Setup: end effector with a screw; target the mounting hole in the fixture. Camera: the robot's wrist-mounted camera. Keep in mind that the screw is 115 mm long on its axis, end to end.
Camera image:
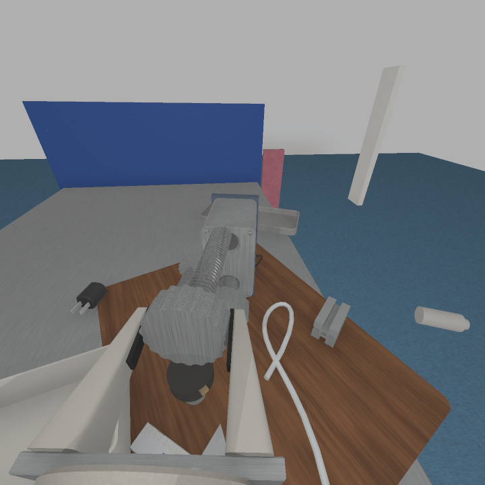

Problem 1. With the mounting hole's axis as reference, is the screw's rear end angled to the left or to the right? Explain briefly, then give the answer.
Tip at (221, 234)
50 mm back along its center line: (209, 266)
If it were straight, that would be at (213, 267)
The difference has a component of 3.2 px to the left
At about 1.29 px/mm, that's 3.2 / 1.29 = 2.5 mm
Its rear end leans asin(2.5 / 50) = 3° that way, so its tip points to the right
Answer: left

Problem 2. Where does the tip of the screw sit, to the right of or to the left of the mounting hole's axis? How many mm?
left, 7.4 mm

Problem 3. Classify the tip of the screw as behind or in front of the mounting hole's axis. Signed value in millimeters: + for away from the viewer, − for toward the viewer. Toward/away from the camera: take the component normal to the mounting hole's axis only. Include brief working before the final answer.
Tip at (221, 234), mounting hole at (227, 242)
Gap along the axis ≈ 1.6 mm
Pushed straight in, it lands at (222, 233)
Its miss has a component of 7.8 px toward the viewer
Scale that way ≈ 0.86 px/mm
Offset = 7.8 / 0.86 = 9.1 mm
Answer: -9.1
